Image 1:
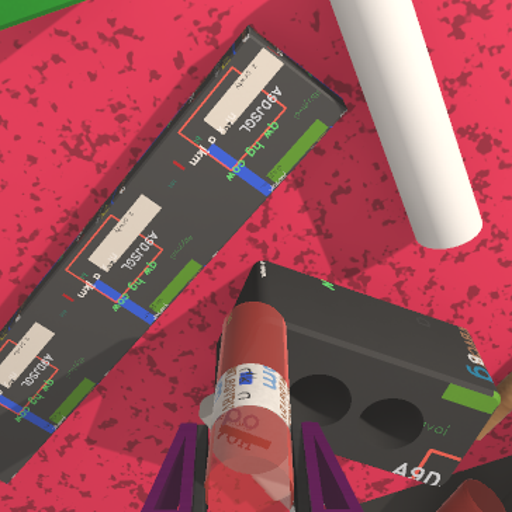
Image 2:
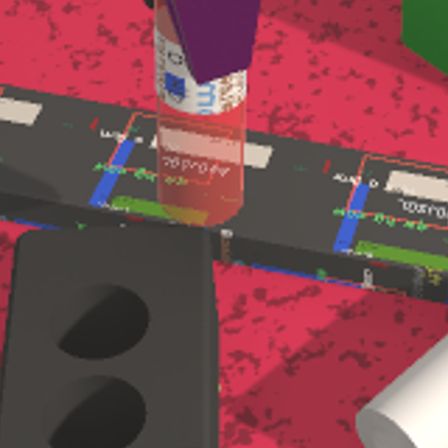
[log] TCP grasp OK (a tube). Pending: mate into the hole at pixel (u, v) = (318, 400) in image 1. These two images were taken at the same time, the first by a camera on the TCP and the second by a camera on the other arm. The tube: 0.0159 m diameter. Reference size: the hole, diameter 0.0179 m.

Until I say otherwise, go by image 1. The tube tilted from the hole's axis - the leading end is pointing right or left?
right
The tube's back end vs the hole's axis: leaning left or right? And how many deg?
left, 2 deg
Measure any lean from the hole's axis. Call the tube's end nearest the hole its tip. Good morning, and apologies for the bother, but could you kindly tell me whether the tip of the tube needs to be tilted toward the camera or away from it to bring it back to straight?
Toward
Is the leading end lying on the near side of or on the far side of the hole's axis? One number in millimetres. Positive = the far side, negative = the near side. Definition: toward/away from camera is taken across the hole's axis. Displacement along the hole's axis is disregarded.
-28.2
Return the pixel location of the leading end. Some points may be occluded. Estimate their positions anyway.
(254, 327)
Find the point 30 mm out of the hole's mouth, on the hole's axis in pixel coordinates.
(332, 495)
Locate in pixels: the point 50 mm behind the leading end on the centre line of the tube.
(249, 474)
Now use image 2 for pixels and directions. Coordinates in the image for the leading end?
(200, 201)
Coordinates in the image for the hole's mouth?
(99, 321)
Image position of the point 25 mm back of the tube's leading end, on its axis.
(201, 97)
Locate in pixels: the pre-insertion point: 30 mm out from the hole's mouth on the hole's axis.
(75, 205)
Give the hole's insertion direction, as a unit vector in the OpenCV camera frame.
[-0.08, 0.63, 0.77]
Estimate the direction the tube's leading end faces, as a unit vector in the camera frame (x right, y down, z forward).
[-0.15, 0.69, 0.71]
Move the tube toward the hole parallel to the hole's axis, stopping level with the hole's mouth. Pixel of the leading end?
(202, 215)
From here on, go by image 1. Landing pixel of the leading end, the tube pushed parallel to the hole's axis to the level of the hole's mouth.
(254, 318)
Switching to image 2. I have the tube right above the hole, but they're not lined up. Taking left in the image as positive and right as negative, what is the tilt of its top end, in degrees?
-5°
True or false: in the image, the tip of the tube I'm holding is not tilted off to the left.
False
